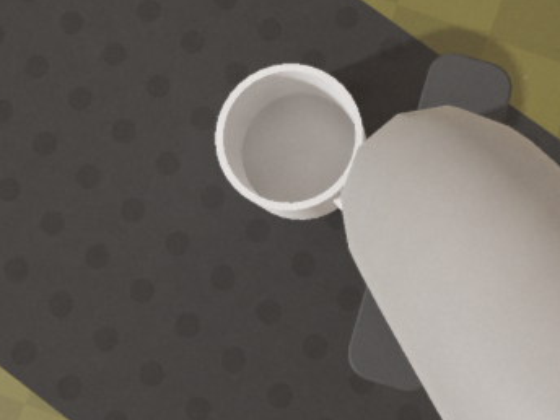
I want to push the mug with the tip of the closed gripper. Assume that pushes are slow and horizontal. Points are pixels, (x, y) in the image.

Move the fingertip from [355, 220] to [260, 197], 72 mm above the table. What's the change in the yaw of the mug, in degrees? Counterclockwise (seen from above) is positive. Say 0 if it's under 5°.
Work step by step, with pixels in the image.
In the image, it goes mostly left.
The center of mass is at [304, 154]. Projected to the push's height, it's at [298, 146].
The push's line passes below the center of mass.
Pushing left, below the center of mass, turns it clockwise.
Answer: -29
